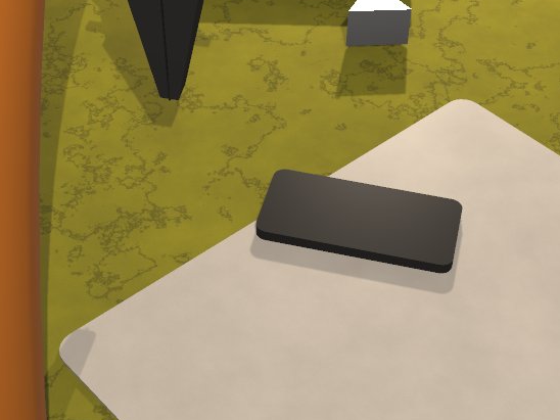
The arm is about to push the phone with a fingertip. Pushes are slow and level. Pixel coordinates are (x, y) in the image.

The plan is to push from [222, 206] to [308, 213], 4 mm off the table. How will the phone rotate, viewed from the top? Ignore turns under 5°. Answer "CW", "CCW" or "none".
none
